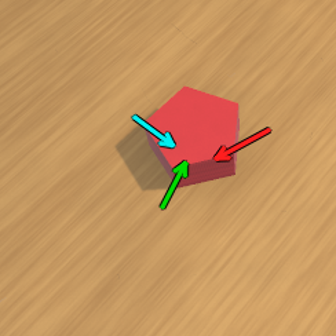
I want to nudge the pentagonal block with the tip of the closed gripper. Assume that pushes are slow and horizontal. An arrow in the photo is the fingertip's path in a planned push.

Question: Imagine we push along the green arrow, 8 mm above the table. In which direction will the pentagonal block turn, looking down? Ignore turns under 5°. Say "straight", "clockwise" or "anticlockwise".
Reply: straight
